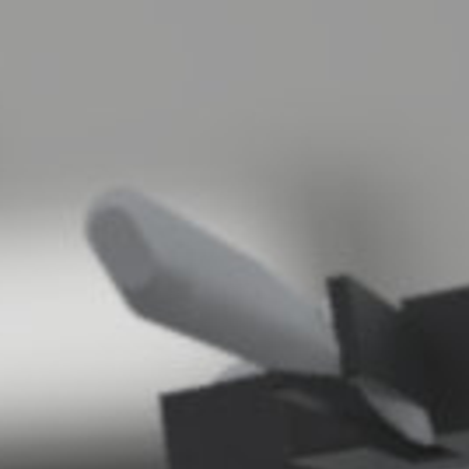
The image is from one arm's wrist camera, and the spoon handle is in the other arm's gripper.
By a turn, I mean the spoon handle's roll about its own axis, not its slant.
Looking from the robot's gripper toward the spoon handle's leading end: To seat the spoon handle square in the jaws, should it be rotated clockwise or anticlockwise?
anticlockwise

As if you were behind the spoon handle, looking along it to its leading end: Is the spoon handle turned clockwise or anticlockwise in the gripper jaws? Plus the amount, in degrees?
clockwise, 23 degrees

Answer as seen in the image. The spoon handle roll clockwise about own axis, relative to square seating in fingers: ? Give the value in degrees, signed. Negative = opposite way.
-23

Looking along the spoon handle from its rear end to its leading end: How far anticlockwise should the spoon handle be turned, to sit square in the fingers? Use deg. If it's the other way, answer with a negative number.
23
